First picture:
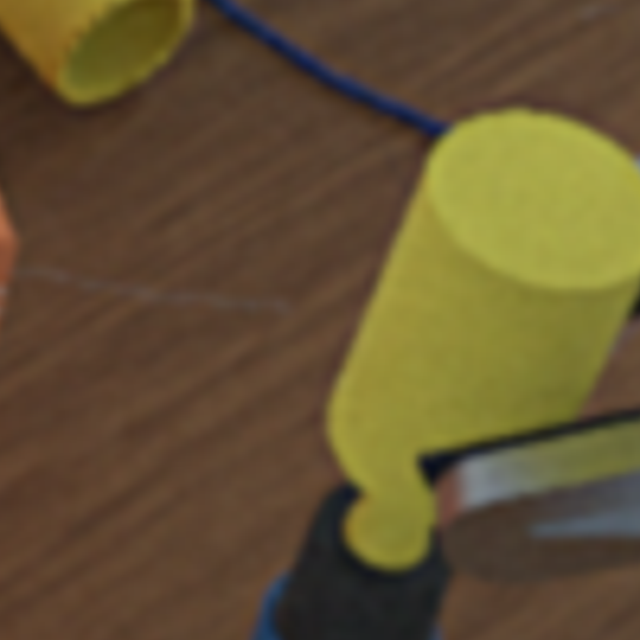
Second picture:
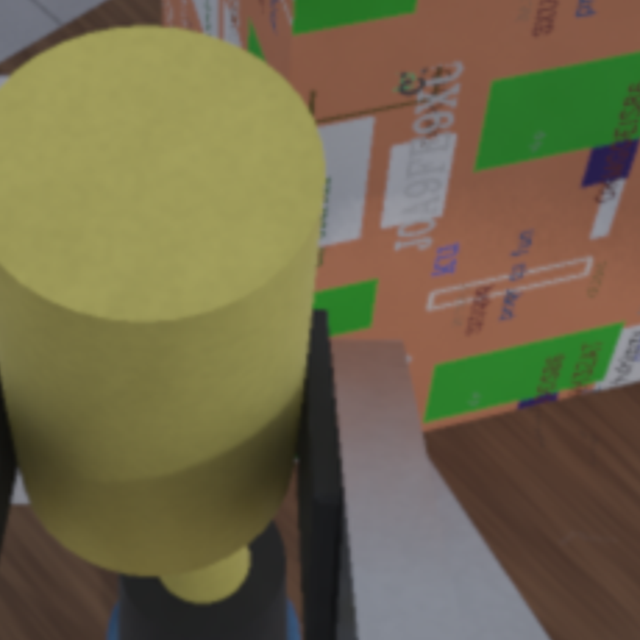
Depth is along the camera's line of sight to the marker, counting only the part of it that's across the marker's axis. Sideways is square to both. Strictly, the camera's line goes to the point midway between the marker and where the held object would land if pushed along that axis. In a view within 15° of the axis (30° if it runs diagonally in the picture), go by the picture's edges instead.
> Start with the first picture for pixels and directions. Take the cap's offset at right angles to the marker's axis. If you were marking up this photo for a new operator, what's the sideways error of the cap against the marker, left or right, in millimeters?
Right, 1.4 mm

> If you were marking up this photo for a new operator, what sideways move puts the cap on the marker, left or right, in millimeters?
Left, 1.4 mm

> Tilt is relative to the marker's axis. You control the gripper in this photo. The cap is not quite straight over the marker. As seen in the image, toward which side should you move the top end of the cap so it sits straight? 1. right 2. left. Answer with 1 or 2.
2

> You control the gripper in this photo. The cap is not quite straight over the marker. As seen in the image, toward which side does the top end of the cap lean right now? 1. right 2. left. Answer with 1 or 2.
1

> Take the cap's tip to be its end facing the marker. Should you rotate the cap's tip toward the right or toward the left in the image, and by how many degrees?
Toward the right, 2°

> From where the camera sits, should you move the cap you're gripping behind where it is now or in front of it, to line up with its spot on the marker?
Behind

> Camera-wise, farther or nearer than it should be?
Nearer
